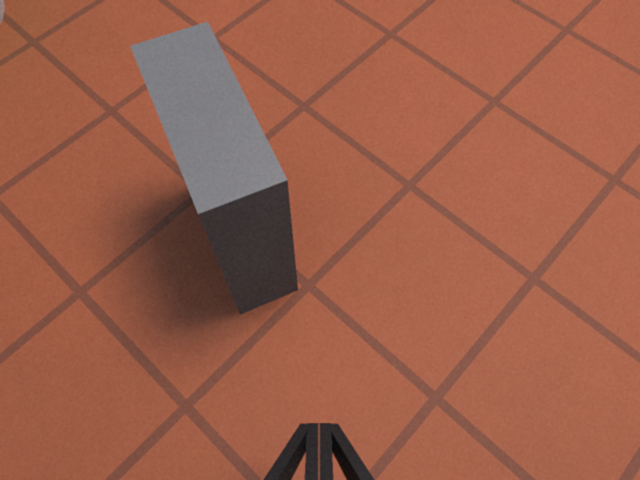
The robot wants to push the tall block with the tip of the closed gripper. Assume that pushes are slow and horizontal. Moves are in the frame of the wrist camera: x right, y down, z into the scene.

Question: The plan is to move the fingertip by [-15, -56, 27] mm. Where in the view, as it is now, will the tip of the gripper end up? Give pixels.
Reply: [263, 196]

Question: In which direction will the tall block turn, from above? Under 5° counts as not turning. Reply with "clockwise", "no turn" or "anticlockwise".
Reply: anticlockwise
